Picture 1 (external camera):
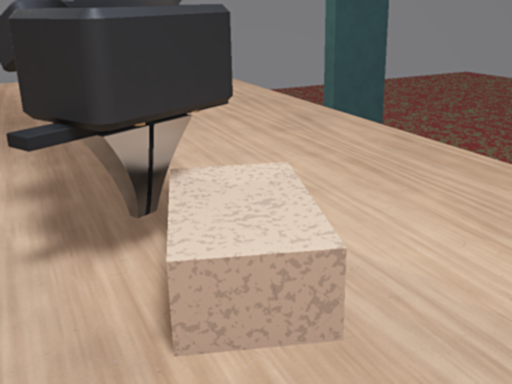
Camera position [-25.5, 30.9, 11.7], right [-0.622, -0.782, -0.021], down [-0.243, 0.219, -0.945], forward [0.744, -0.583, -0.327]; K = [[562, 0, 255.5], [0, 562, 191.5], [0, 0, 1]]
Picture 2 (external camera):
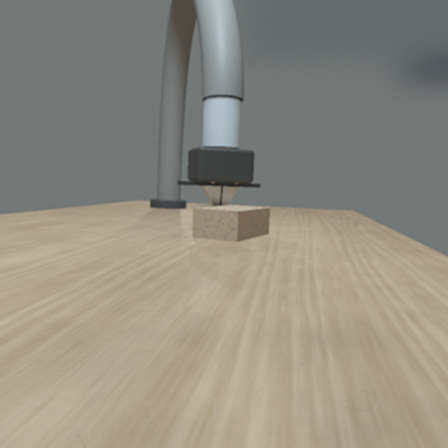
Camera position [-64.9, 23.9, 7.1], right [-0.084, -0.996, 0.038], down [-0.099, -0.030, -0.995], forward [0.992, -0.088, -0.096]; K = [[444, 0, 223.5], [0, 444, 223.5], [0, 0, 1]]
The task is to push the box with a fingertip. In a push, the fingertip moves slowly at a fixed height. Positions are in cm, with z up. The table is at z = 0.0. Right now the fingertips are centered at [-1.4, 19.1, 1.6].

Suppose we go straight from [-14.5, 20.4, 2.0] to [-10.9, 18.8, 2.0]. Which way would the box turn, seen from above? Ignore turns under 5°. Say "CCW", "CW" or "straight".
straight
